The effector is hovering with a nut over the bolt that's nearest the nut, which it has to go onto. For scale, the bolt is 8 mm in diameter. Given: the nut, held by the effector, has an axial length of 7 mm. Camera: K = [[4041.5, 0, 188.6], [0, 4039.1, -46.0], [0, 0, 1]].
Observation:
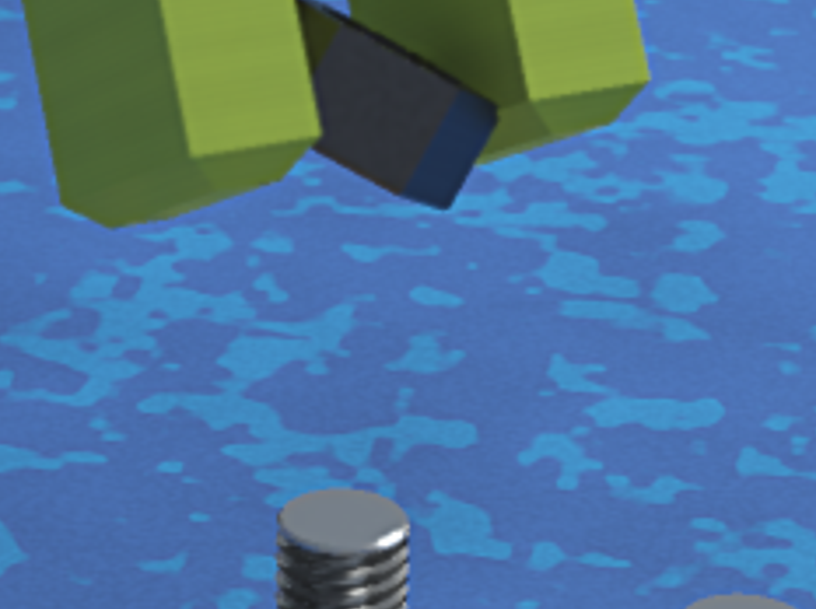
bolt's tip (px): x=342, y=516
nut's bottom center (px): x=332, y=151
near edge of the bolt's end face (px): x=342, y=547
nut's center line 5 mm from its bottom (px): x=375, y=73
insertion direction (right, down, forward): [-0.01, 0.94, 0.33]
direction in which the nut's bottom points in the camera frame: [-0.48, 0.87, 0.05]
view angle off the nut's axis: 86°
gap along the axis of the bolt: 23.3 mm
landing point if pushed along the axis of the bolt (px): x=324, y=523
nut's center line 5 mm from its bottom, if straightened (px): x=333, y=68
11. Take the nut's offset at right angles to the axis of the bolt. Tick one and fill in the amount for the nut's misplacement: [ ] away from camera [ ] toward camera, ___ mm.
Toward camera, 0.9 mm
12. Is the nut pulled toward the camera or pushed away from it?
pulled
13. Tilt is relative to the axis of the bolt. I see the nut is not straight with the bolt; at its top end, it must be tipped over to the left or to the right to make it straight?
It must be tipped to the left.
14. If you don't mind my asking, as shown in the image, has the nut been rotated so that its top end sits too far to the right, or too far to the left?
Its top end sits 28° too far to the right.
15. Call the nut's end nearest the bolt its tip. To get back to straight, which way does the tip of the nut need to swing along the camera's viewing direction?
Away from the camera
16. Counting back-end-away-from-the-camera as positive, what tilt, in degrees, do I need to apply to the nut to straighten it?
-17 degrees
